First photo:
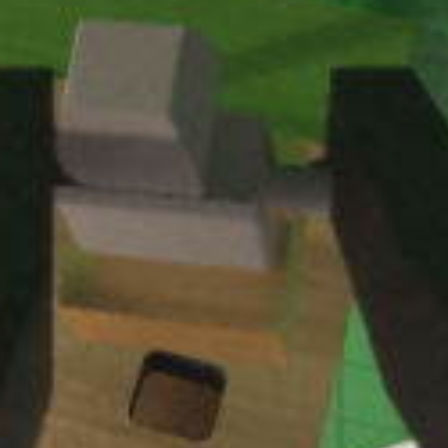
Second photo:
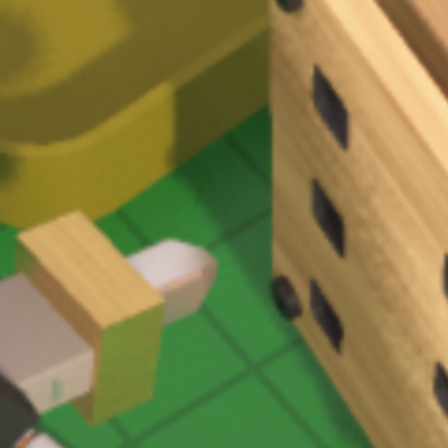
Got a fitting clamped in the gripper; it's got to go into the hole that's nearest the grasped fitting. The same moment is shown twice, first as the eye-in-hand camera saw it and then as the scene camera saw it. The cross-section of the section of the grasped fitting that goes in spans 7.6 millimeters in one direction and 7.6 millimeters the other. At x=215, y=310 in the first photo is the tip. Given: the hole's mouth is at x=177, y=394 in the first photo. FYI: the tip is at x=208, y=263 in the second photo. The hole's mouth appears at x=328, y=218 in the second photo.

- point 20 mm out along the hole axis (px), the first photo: x=190, y=303
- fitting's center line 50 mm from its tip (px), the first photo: x=130, y=85
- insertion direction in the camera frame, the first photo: [0.00, 0.58, 0.81]
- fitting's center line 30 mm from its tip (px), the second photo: x=13, y=349
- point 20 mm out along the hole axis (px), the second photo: x=190, y=278
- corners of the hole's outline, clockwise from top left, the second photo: x=312, y=174, x=344, y=222, x=343, y=261, x=312, y=214
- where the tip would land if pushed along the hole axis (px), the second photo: x=320, y=215
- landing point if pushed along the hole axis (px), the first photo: x=202, y=383
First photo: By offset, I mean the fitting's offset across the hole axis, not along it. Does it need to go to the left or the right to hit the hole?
left
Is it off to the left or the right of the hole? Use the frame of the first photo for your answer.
right
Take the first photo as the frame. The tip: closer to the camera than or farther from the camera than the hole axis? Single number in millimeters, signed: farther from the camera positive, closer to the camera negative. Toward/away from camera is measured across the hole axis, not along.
1.8
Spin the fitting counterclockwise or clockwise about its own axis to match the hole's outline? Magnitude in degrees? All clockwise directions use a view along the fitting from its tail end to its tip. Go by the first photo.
clockwise, 5°
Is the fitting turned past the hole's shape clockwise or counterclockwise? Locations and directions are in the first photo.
counterclockwise
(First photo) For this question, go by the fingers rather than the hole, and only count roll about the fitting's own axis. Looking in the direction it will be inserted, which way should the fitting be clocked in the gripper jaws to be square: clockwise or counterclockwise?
Counterclockwise
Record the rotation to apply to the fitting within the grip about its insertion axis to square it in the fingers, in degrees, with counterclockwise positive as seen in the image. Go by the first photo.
+11°
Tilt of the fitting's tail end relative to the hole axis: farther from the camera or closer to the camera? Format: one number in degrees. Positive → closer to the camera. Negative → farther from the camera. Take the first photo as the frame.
12
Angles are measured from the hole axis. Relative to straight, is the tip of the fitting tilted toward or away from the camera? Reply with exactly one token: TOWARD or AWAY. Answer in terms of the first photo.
AWAY
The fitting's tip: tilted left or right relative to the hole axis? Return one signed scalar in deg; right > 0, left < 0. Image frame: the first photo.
10
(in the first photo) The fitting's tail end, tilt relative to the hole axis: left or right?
left
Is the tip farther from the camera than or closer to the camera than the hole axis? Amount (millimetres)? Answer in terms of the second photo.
farther, 2.9 mm
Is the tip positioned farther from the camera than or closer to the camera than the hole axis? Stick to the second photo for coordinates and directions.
farther
